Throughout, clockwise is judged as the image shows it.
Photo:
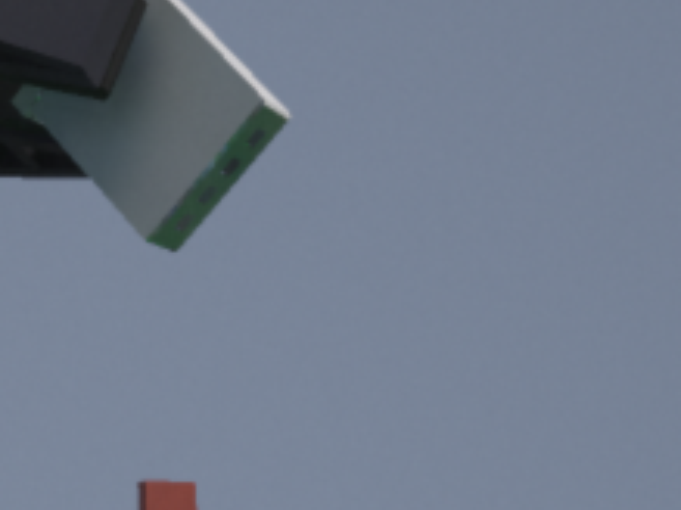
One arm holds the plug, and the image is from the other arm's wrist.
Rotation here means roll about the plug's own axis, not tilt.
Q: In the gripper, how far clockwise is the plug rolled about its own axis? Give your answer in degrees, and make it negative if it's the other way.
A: -14
